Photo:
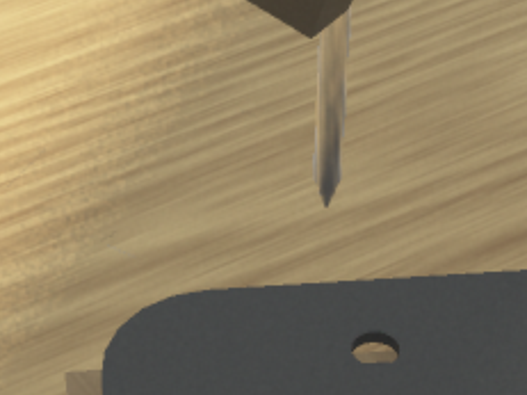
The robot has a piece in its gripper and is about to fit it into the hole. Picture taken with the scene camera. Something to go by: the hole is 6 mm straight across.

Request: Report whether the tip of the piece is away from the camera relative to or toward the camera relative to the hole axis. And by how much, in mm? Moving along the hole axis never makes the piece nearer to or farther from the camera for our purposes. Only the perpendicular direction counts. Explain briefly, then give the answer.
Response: Tip at (326, 206), hole at (375, 347)
Gap along the axis ≈ 18.0 mm
Pushed straight in, it lands at (319, 316)
Its miss has a component of 27.3 px away from the camera
Scale that way ≈ 5.59 px/mm
Offset = 27.3 / 5.59 = 4.9 mm
Final answer: Away, 4.9 mm
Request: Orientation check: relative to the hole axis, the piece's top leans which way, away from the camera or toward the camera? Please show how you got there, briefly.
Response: If it were straight, the piece would be seen about 49° from end-on
It's seen about 44° from end-on
Its top leans 49 - 44 = 5° toward the camera, so its tip points away from the camera
Final answer: Toward
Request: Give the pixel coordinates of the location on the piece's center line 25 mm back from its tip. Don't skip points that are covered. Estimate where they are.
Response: (333, 46)
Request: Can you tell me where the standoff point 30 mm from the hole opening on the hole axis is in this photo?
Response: (392, 156)
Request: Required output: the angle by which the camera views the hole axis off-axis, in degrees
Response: 46 degrees
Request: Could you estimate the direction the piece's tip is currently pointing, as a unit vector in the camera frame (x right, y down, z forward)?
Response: [0.01, 0.56, 0.83]
